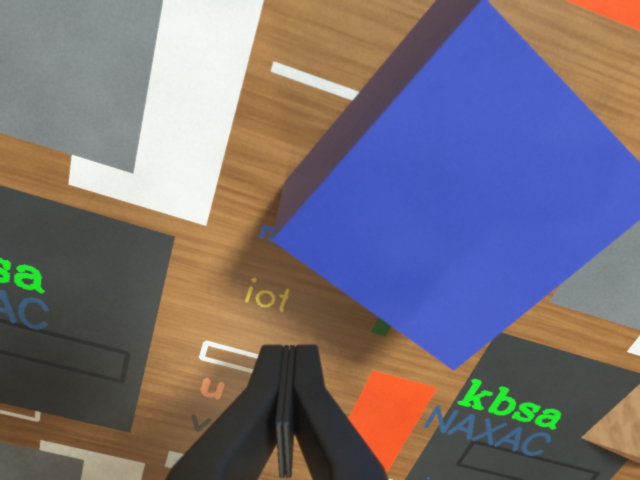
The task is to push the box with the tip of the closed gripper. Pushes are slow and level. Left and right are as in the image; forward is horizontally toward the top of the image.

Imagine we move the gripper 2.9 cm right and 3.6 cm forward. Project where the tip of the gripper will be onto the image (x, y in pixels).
(398, 262)

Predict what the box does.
It slides along with almost no turn.
